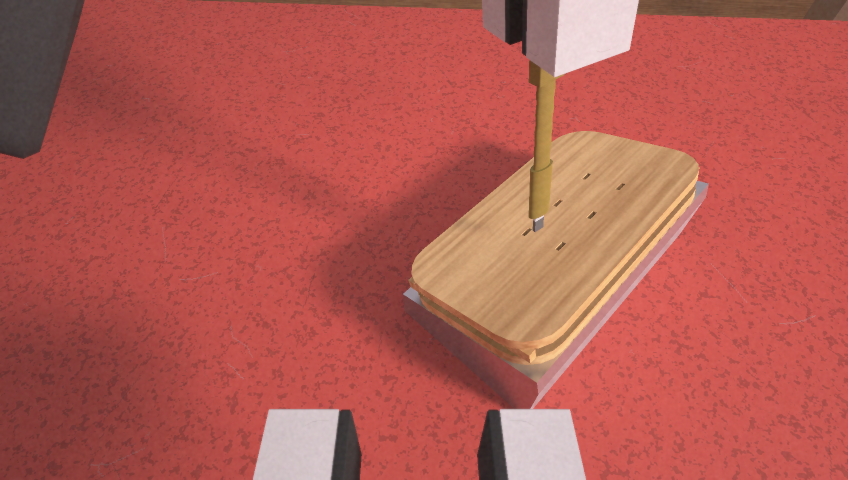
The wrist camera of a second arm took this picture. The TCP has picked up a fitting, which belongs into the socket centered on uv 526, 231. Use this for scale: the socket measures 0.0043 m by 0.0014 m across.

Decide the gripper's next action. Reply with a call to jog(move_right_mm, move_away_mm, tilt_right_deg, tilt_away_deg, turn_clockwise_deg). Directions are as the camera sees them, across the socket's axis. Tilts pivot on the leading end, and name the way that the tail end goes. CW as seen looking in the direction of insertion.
jog(-4.1, 5.5, -6, 5, -11)
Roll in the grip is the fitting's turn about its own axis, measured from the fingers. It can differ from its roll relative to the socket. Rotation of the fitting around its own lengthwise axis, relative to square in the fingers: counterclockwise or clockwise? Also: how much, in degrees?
Can't tell exactly from this view: probably between 3 degrees counterclockwise and 37 degrees counterclockwise. A closer look or another angle would help.
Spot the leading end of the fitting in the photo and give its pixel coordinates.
(537, 229)
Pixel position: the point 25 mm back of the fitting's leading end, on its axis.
(540, 175)
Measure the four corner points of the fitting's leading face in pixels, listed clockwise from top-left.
(532, 230), (540, 225), (543, 227), (534, 232)
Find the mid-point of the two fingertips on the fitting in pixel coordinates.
(550, 38)
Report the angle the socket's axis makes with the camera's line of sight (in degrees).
49
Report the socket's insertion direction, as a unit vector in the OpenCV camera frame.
[0.23, 0.73, 0.65]
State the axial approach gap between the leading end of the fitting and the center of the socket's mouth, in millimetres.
5.7
